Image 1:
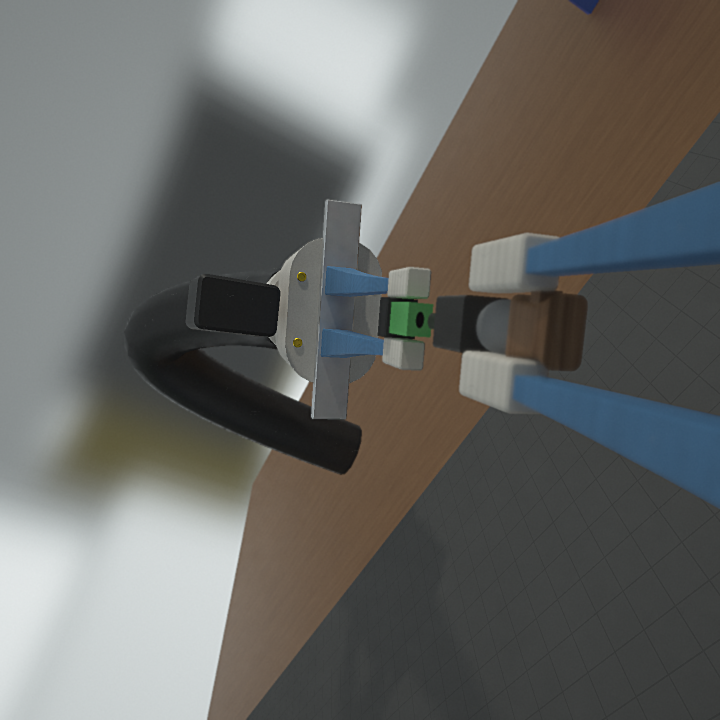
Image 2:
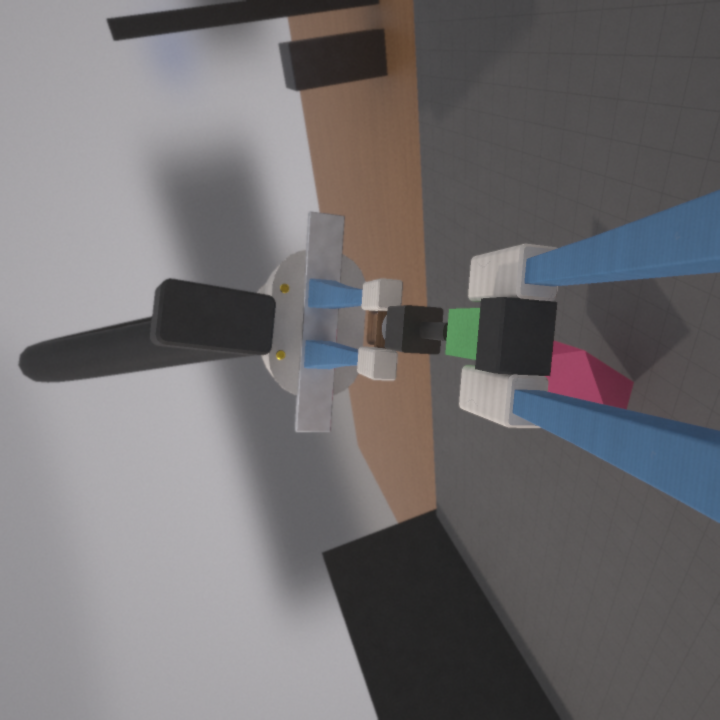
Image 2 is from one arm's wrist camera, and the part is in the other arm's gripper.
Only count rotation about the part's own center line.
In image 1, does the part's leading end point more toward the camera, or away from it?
away

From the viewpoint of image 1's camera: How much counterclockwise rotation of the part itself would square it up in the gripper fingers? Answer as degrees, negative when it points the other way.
0
